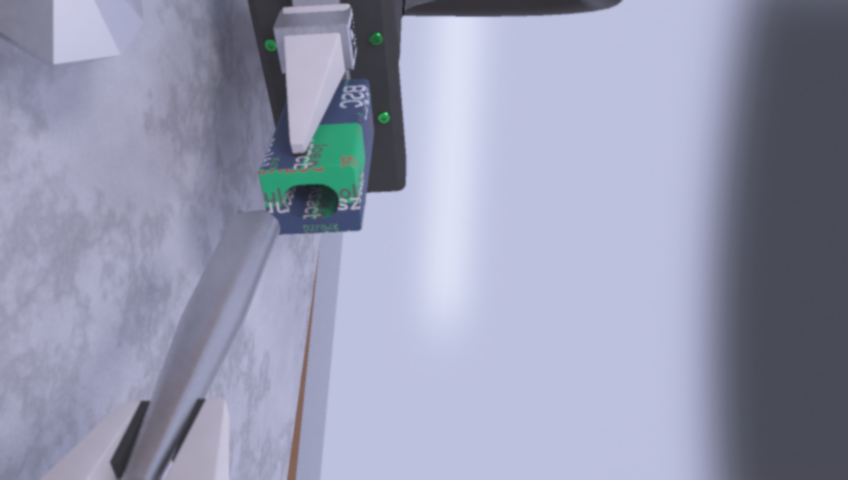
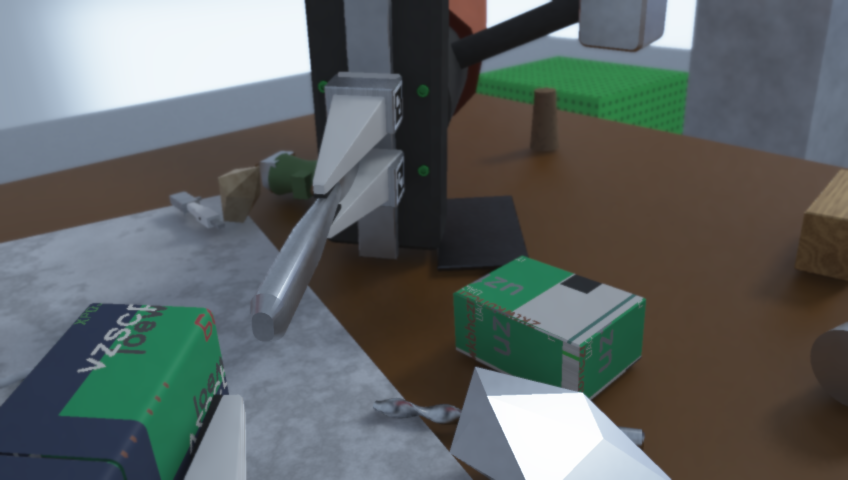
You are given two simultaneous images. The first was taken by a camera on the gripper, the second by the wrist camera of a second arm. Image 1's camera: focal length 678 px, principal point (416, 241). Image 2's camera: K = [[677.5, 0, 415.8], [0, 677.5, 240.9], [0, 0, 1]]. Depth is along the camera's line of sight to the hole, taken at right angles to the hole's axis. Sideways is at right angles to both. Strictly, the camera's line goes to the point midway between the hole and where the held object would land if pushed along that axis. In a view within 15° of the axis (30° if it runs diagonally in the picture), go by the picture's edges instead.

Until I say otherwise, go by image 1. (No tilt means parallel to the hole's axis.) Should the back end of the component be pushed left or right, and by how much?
Right, 3°
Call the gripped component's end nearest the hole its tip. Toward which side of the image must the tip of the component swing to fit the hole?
Left
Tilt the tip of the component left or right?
Left
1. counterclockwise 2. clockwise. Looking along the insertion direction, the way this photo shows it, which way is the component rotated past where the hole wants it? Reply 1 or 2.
1
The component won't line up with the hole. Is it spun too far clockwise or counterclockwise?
It's spun 3° too far counterclockwise.
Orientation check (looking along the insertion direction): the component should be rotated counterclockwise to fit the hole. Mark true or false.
False
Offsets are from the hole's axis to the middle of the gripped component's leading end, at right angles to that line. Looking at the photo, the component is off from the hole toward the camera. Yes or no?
Yes
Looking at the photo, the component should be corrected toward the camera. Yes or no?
No
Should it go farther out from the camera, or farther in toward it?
Farther out from the camera, 6.3 mm.
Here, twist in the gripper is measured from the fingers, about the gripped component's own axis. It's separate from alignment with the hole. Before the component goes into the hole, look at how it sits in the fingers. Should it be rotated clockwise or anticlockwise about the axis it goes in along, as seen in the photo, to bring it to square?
It should be rotated clockwise.
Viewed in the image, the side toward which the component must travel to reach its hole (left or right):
Right
